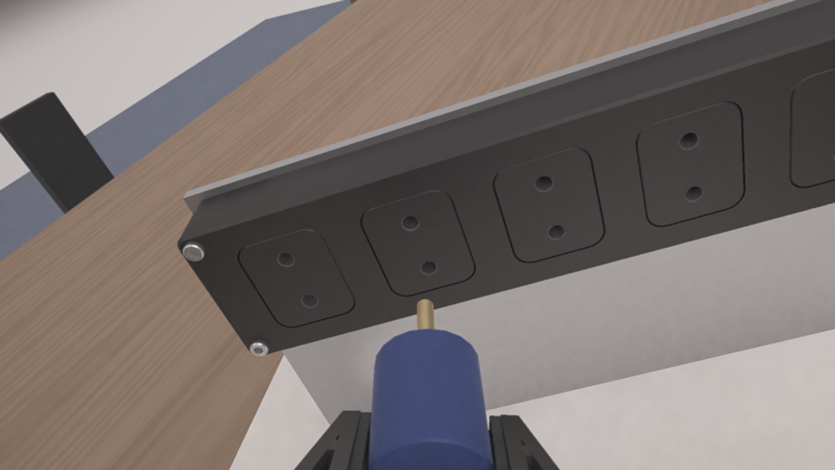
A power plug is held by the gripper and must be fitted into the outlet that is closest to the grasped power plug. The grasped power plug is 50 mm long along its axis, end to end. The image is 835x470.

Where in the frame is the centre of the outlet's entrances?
[419, 246]

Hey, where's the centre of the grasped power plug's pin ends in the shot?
[424, 330]

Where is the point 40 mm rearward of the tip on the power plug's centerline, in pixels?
[429, 455]

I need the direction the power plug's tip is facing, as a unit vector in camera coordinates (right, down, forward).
[-0.02, -0.56, 0.83]

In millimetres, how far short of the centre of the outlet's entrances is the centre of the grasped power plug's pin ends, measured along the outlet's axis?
38.1 mm

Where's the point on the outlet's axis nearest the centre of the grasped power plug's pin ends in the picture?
[422, 326]

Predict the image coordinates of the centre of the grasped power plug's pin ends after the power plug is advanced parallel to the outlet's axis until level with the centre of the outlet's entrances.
[421, 250]

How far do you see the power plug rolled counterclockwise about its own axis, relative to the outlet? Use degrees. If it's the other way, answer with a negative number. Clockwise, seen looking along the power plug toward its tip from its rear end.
-19

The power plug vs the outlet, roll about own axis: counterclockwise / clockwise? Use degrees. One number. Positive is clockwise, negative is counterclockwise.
19

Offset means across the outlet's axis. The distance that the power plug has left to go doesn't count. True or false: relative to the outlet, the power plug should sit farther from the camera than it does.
False

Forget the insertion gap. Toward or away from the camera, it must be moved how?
Toward the camera
